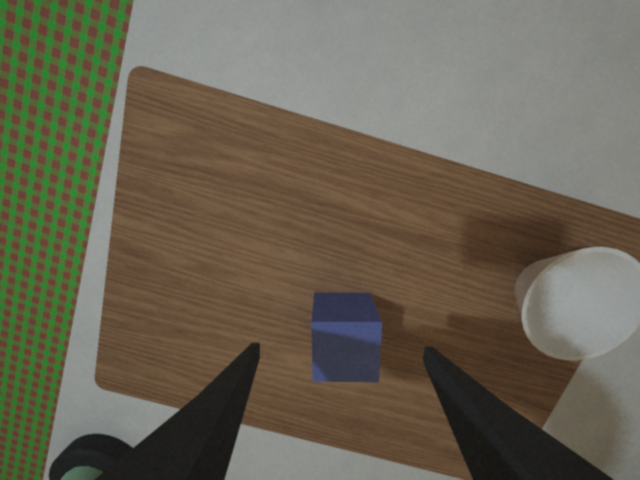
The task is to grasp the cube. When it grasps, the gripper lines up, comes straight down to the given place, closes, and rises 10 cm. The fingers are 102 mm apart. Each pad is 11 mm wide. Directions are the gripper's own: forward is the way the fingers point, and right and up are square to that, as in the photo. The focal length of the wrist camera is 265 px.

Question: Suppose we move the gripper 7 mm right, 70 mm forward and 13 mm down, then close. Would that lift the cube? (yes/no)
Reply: yes
